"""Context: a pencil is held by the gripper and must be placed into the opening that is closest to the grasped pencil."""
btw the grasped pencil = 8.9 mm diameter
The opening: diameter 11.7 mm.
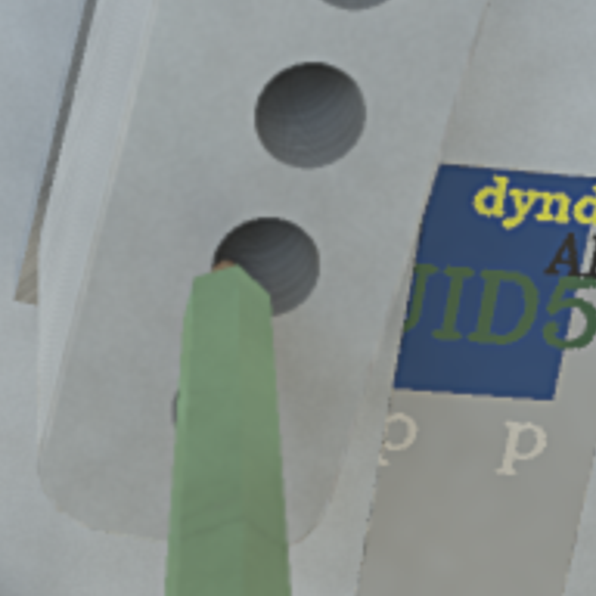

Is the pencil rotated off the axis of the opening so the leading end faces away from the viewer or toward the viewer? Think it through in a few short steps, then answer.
If it were straight, the pencil would be seen about 24° from end-on
It's seen about 16° from end-on
Its rear end leans 24 - 16 = 8° toward the viewer, so its leading end points away from the viewer
Answer: Away

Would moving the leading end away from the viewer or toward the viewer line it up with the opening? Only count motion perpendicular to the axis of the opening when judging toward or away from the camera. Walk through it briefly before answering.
Leading end at (226, 263), opening at (266, 267)
Gap along the axis ≈ 0.2 mm
Pushed straight in, it lands at (226, 262)
Its miss has a component of 13.9 px toward the viewer
Scale that way ≈ 8.6 px/mm
Offset = 13.9 / 8.6 = 1.6 mm
Answer: Away

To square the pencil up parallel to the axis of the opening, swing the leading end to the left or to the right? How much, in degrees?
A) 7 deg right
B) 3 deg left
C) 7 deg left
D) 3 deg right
B

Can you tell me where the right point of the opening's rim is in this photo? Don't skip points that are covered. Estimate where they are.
(319, 255)

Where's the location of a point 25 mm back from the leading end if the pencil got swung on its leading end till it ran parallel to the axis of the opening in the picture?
(248, 369)
